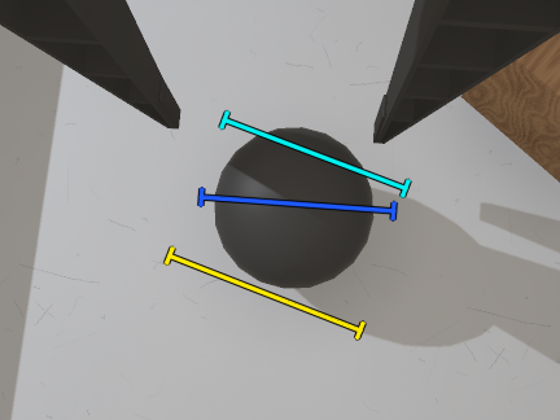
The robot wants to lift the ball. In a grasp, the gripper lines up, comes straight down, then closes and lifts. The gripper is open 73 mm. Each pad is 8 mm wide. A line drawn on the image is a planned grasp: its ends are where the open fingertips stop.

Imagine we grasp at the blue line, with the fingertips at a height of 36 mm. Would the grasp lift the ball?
Yes
